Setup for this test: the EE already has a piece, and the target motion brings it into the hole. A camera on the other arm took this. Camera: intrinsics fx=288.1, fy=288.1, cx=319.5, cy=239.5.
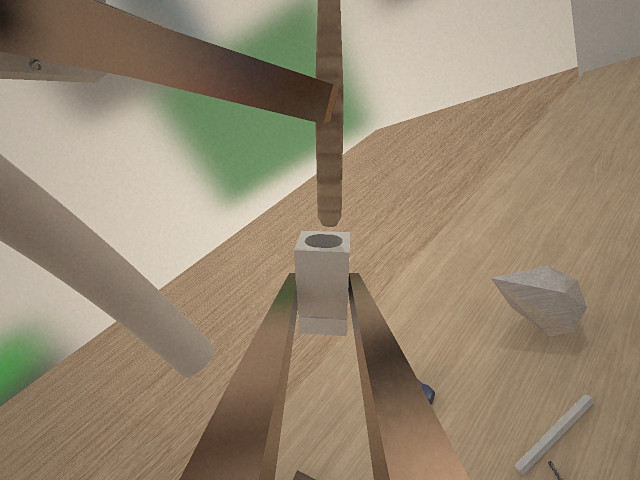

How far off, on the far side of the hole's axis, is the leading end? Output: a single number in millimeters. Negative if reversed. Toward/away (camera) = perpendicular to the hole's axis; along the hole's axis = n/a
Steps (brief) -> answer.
Leading end at (329,224), hole at (323,240)
Gap along the axis ≈ 9.2 mm
Pushed straight in, it lands at (329,243)
Its miss has a component of 3.3 px towards the camera
Scale that way ≈ 1.01 px/mm
Offset = 3.3 / 1.01 = 3.3 mm
So: -3.3
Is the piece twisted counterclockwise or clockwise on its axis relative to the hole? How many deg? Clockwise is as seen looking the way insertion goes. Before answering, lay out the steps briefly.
Across its leading end, its midline runs from (322,224) to (336,225)
Matched to the hole, that would run from (322,224) to (336,225)
So it's rolled about 0°
So: 0°
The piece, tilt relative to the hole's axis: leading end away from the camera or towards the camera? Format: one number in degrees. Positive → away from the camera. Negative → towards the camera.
0
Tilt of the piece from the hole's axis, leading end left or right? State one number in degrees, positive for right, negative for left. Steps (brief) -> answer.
Leading end at (329,224)
50 mm back along its center line: (329,95)
If it were straight, that would be at (329,95)
The difference has a component of 0.1 px left
At about 2.83 px/mm, that's 0.1 / 2.83 = 0.0 mm
Its rear end leans asin(0.0 / 50) = 0° that way
So: 0
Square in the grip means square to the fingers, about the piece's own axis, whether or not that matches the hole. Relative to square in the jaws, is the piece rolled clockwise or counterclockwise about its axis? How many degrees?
0°
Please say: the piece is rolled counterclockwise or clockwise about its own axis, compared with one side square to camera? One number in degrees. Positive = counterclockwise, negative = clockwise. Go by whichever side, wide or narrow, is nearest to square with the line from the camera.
-5
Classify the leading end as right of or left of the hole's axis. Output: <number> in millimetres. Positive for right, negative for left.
2.7
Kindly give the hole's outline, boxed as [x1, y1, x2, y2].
[304, 234, 342, 247]
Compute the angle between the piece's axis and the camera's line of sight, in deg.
66°
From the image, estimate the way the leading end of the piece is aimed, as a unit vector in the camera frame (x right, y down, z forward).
[0.02, 0.89, 0.45]
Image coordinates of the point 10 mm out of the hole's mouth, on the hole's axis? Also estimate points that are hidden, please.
(323,220)
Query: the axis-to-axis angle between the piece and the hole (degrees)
0°
